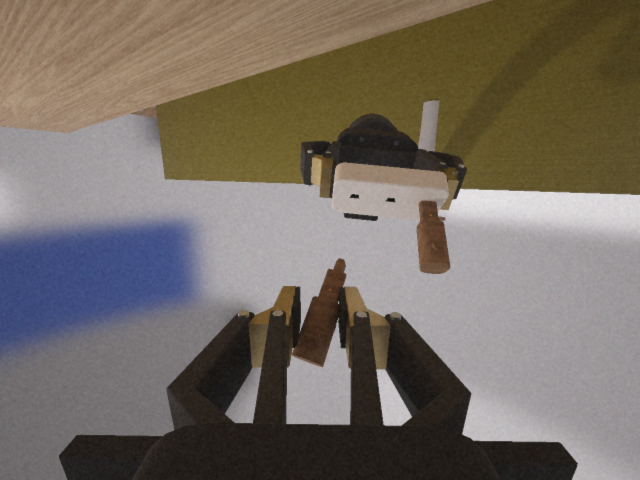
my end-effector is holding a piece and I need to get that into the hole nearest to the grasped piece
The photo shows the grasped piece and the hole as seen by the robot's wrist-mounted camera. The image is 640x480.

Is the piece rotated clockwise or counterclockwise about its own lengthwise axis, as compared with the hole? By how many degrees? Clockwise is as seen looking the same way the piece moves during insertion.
Hard to tell from this view: probably between 5° clockwise and 33° counterclockwise. A closer look or another angle would help.
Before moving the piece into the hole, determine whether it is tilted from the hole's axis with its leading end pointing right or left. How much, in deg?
13° right
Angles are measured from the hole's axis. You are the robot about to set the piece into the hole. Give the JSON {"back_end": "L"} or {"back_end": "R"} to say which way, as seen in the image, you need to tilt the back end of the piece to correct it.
{"back_end": "R"}
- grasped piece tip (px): (341, 259)
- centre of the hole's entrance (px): (354, 196)
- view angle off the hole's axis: 50°
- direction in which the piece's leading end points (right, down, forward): [0.33, -0.83, 0.46]
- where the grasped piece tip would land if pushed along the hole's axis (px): (347, 192)
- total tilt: 13°
